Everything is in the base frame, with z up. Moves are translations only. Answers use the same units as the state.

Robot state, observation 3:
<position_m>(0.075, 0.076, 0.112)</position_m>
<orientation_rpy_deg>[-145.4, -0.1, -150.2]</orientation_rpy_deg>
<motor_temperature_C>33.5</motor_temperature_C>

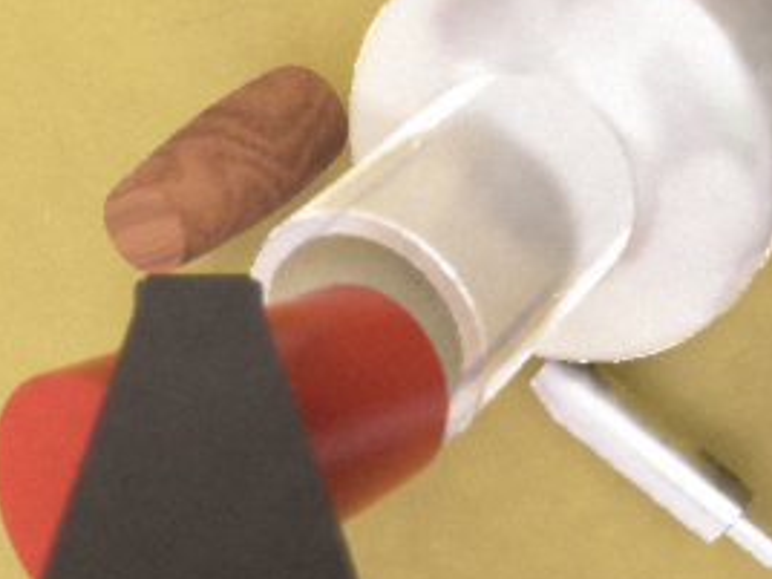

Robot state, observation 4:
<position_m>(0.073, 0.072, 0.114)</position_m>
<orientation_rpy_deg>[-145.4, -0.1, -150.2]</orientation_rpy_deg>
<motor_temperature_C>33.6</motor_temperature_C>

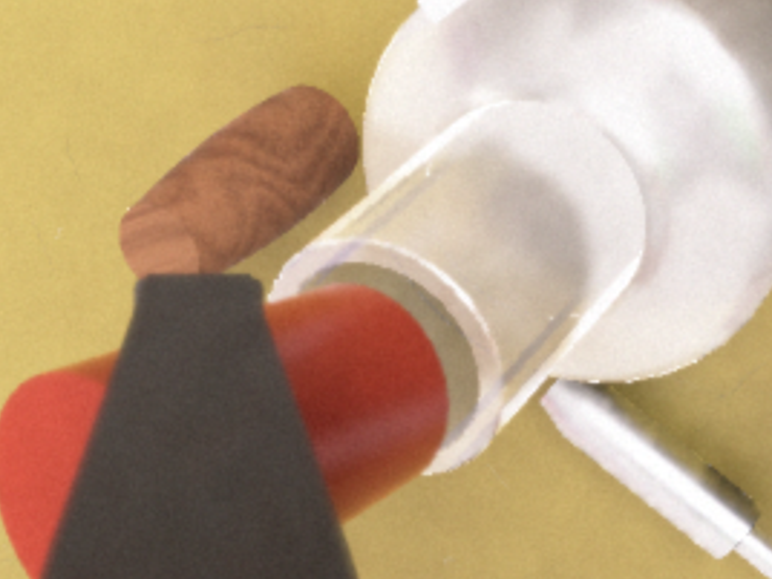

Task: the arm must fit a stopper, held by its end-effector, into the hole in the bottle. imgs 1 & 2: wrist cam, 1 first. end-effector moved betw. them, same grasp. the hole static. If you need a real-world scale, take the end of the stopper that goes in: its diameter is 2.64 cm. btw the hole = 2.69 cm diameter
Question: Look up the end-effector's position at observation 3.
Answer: (0.075, 0.076, 0.112)

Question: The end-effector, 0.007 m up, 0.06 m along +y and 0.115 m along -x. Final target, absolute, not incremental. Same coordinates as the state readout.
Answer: (-0.042, 0.132, 0.121)

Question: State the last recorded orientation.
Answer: [-145.4, -0.1, -150.2]
